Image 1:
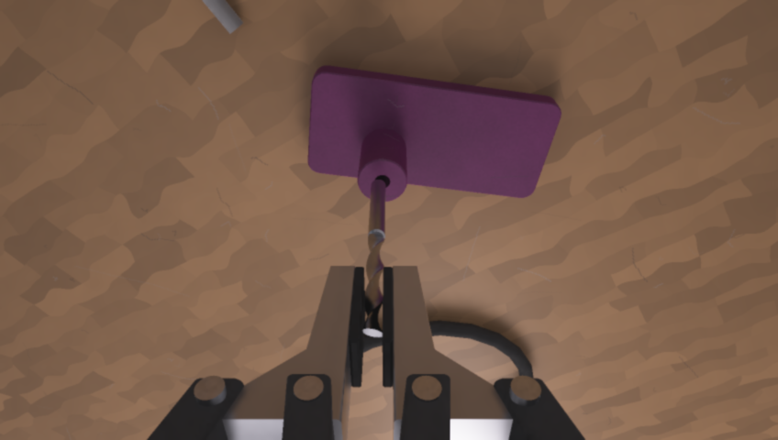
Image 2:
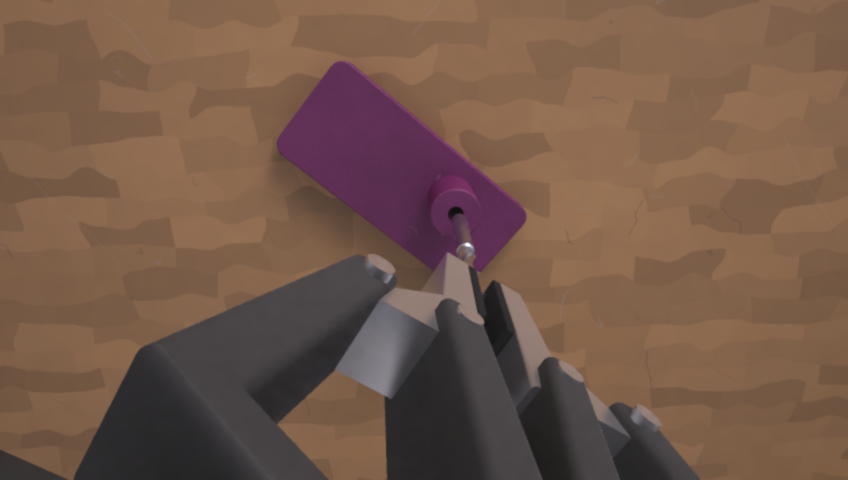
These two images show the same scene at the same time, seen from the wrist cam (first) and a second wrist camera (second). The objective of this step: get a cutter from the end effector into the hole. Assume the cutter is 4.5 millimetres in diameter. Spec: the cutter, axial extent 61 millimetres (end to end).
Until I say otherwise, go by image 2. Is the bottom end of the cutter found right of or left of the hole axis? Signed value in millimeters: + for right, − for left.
0.3
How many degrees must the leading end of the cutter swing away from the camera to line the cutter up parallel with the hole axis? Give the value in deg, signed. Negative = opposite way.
1
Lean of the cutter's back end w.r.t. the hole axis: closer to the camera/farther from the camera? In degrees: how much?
1 degree farther
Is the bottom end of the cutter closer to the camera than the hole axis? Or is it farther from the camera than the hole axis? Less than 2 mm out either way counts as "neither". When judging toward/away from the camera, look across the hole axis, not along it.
neither
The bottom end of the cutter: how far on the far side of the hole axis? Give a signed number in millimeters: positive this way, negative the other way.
1.3
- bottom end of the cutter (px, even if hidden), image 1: (378, 185)
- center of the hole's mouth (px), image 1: (382, 181)
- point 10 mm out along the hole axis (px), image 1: (381, 199)
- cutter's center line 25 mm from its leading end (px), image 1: (376, 231)
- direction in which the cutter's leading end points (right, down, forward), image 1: [0.00, -0.55, 0.84]
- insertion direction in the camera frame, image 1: [0.01, -0.58, 0.82]
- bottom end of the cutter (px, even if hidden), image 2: (458, 220)
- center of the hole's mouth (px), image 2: (455, 214)
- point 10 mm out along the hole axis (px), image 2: (458, 223)
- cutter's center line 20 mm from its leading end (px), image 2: (463, 242)
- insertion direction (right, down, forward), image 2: [-0.03, -0.30, 0.95]
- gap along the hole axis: 3.0 mm
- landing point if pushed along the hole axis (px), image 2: (458, 217)
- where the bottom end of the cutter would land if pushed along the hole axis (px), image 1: (378, 180)
